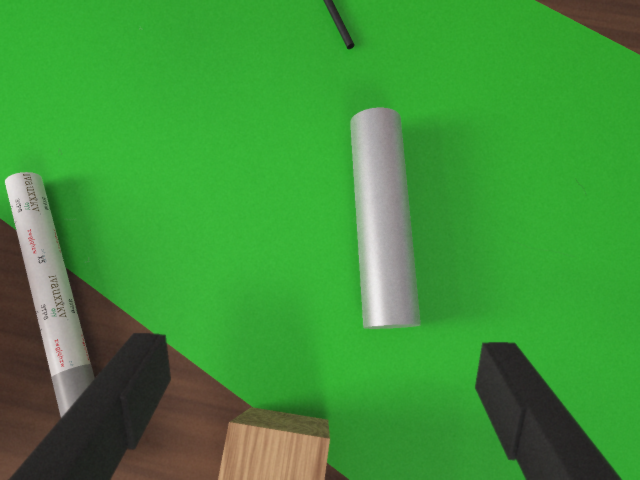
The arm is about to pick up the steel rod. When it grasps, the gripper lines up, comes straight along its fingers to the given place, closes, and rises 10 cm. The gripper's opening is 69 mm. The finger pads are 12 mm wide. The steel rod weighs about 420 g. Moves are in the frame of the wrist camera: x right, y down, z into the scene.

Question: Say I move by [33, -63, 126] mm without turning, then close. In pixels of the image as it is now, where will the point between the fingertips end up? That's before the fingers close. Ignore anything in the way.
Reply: [387, 168]

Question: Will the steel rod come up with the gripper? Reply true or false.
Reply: true
